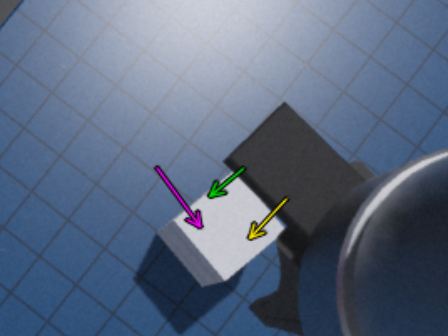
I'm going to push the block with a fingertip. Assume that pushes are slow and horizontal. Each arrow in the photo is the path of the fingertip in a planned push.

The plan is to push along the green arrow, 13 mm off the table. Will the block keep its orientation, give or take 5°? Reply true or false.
false
